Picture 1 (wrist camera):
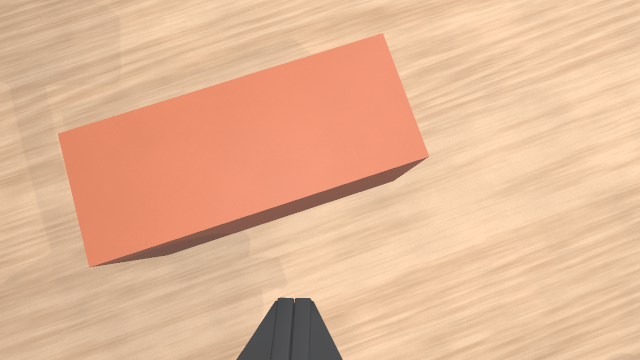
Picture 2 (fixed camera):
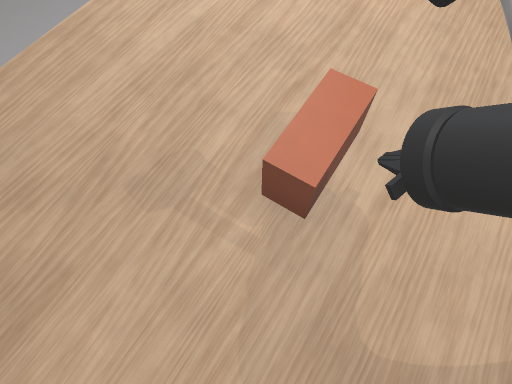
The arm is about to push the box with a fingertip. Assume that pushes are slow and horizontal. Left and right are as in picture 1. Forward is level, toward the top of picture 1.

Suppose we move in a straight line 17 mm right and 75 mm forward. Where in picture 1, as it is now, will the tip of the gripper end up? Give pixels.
[336, 121]

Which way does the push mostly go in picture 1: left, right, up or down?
up

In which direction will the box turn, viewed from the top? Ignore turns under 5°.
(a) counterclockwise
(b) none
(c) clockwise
a

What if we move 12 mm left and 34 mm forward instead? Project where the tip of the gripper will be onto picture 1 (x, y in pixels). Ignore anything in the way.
[266, 218]
